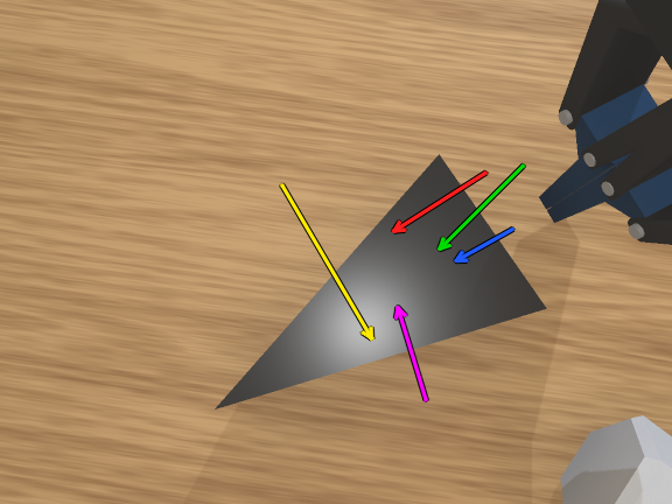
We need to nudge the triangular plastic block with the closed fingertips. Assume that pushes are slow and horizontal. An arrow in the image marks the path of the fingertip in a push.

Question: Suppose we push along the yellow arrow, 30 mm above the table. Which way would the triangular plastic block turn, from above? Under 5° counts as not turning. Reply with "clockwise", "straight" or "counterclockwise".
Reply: counterclockwise
